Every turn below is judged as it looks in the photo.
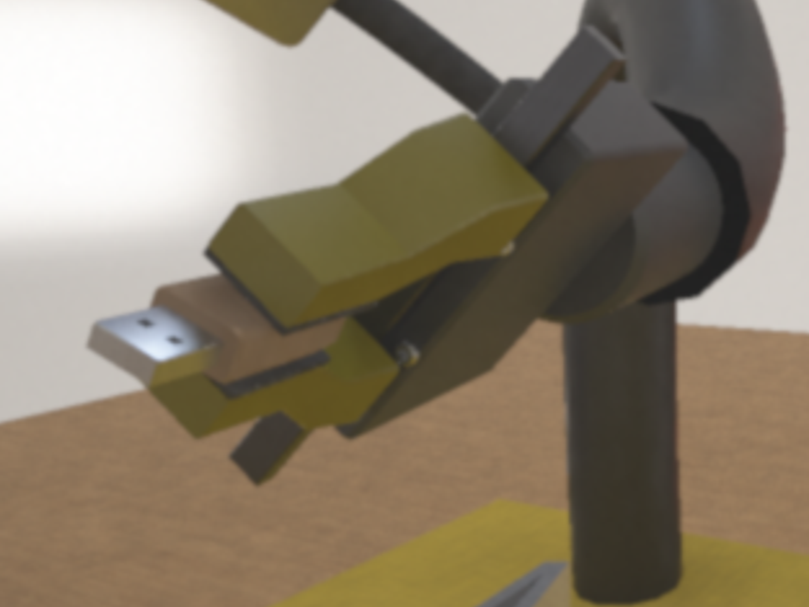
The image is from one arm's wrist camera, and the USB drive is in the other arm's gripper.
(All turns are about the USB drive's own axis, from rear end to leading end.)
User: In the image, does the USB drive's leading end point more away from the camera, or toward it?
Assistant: toward

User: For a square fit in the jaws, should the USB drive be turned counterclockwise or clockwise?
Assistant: clockwise
